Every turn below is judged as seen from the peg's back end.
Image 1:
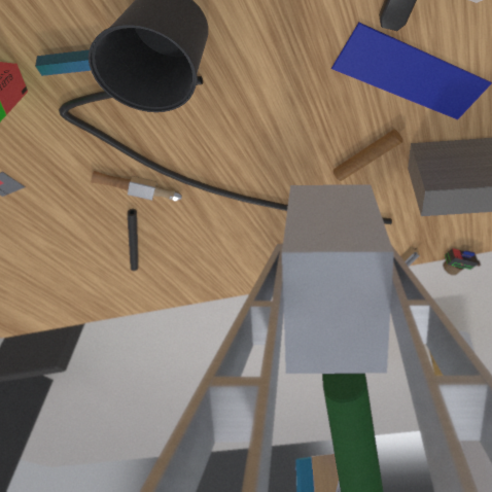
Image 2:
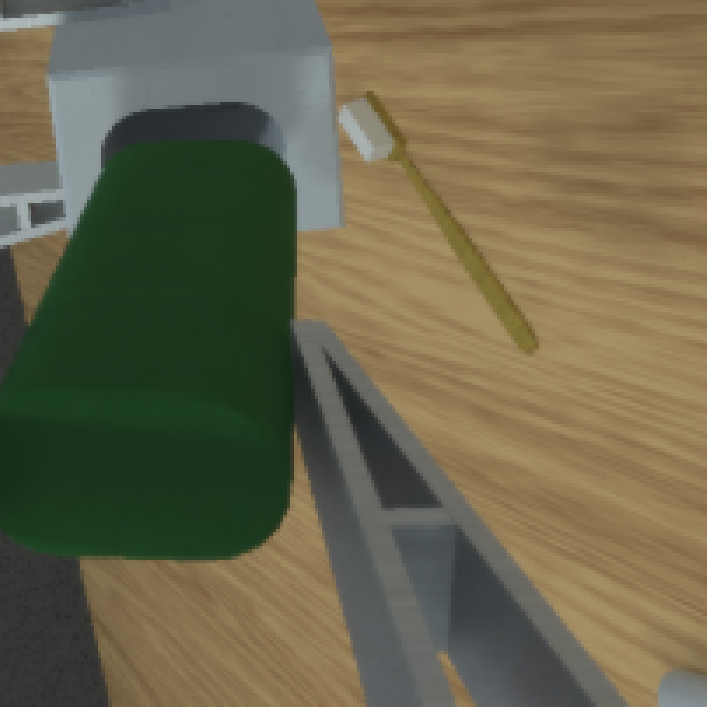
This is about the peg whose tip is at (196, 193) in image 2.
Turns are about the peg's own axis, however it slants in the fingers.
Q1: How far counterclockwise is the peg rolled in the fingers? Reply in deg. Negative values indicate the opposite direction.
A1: 2.7
